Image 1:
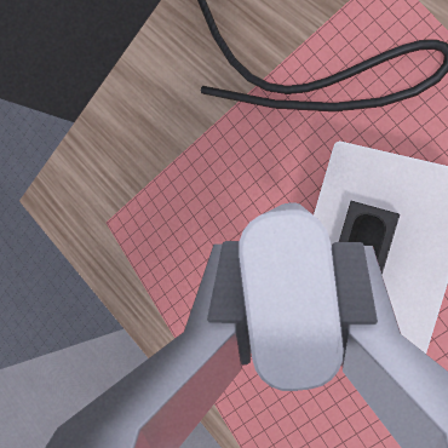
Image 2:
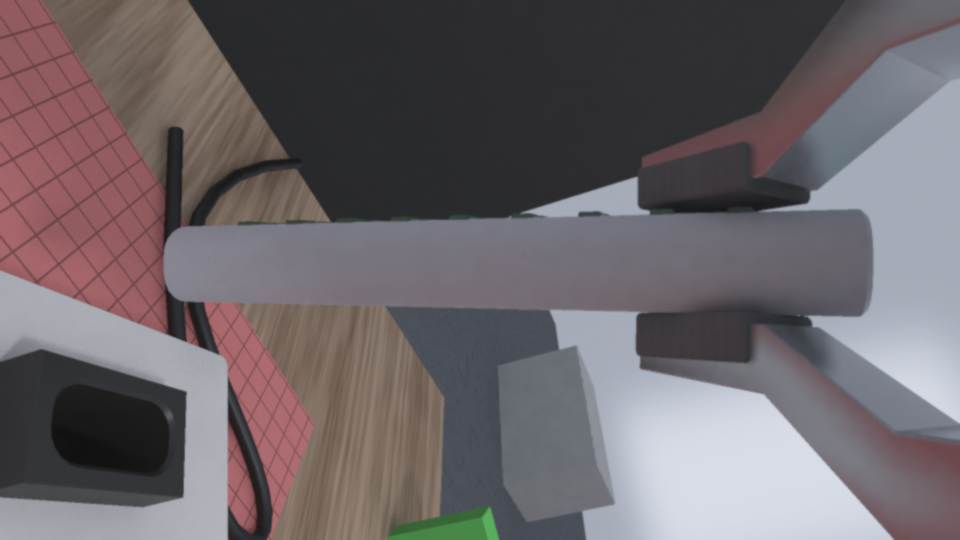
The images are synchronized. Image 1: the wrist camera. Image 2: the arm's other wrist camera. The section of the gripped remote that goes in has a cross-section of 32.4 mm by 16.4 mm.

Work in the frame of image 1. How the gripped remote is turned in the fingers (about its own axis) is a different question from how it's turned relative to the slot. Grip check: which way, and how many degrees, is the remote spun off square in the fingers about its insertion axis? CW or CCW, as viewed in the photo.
CCW 7.4°

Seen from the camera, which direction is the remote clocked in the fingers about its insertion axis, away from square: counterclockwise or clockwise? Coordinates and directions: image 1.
counterclockwise

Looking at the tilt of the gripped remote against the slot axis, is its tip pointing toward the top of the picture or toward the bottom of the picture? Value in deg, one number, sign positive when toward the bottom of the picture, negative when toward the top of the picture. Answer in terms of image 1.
-5.0

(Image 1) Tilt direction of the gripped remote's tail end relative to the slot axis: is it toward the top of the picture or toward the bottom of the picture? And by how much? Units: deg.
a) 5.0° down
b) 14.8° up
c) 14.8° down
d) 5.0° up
a

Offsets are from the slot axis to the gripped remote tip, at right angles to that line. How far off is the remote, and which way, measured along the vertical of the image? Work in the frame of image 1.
5.3 mm toward the top

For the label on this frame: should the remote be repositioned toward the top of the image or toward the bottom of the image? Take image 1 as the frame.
Bottom

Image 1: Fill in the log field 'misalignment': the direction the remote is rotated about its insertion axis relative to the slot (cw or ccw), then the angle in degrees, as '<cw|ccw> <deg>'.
ccw 23.0

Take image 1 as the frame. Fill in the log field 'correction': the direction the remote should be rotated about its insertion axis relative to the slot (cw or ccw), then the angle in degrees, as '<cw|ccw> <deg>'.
cw 23.0

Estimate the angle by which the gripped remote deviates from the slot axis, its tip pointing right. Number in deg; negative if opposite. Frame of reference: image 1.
-16.6

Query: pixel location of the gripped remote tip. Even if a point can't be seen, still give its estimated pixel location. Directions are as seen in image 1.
x=292, y=235

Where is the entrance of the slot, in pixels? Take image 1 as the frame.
x=363, y=244

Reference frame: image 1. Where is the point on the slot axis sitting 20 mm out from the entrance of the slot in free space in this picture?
x=358, y=245

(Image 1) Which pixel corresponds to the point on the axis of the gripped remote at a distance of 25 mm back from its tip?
x=292, y=240

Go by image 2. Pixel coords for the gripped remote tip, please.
x=215, y=263

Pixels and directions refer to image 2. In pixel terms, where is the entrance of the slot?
x=119, y=429

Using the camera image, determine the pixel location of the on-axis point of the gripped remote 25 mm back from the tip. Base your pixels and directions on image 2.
x=307, y=263

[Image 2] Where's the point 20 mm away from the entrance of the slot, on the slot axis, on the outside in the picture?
x=193, y=409

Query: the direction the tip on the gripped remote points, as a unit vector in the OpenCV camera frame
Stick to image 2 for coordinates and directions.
[-0.94, 0.00, 0.34]

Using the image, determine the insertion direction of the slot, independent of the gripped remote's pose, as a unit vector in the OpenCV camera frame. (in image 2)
[-0.93, 0.28, 0.22]

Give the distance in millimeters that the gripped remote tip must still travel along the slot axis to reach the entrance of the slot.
28.4 mm

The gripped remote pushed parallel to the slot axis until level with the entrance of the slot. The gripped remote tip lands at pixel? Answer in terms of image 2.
x=116, y=296

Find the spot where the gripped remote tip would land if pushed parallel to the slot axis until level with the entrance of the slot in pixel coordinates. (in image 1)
x=307, y=234
